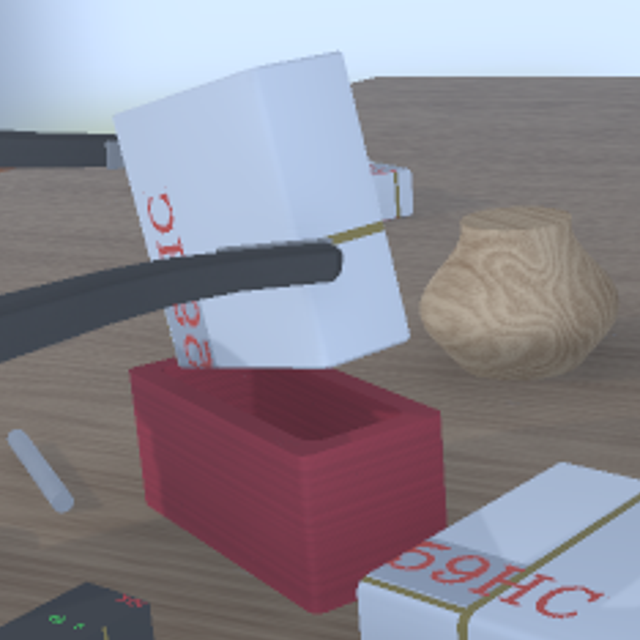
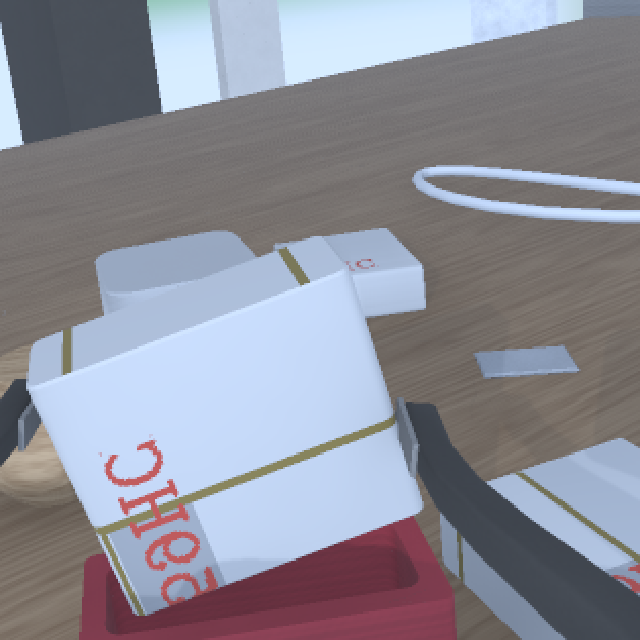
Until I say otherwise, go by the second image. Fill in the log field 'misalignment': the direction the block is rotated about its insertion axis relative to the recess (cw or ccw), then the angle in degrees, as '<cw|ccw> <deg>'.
ccw 2
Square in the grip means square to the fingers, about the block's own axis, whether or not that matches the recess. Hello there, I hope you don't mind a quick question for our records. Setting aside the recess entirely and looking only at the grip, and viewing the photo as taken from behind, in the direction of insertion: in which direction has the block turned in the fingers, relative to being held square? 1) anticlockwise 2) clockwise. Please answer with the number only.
1
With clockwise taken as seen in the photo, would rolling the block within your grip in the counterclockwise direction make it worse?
Yes
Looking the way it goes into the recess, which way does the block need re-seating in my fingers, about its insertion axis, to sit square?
Clockwise
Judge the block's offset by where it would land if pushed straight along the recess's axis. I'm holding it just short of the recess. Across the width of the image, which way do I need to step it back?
To the left.
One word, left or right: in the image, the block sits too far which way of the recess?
right
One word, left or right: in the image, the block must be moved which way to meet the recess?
left
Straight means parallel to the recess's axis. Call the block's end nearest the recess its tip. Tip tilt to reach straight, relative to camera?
4° toward the camera.
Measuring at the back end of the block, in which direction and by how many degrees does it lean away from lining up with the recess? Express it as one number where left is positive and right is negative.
+12°
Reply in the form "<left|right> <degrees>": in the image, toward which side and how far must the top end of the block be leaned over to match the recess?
right 12
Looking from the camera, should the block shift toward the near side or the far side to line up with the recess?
Near side
